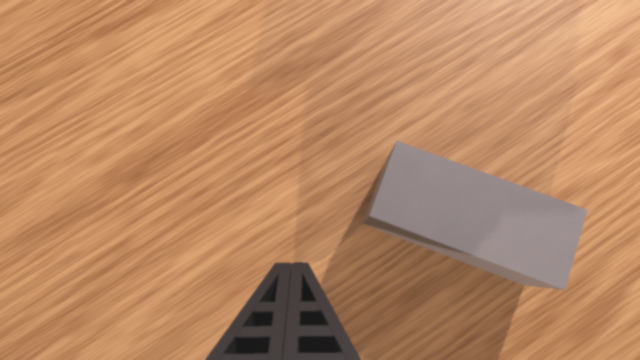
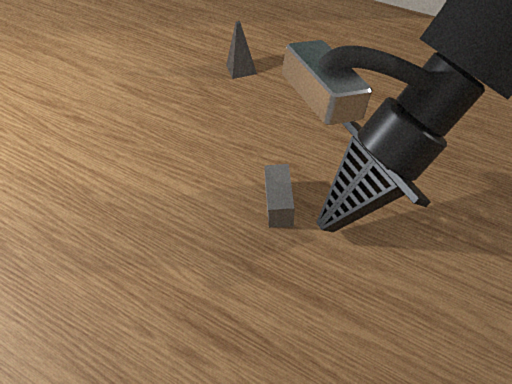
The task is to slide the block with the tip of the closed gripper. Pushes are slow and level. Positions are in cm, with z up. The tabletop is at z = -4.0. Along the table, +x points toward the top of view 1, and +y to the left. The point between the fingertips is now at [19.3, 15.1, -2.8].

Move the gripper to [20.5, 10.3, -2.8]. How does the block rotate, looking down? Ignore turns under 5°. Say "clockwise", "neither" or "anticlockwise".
neither
